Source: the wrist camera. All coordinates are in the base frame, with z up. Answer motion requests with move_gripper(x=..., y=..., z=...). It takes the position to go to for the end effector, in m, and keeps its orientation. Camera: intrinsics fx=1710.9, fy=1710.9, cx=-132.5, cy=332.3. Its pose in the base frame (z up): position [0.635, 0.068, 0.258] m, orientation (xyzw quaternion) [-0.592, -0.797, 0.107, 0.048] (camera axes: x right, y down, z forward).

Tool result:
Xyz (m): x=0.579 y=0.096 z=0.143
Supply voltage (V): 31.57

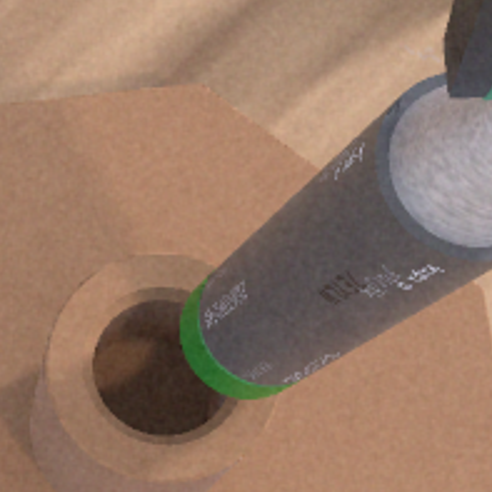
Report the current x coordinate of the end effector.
0.579
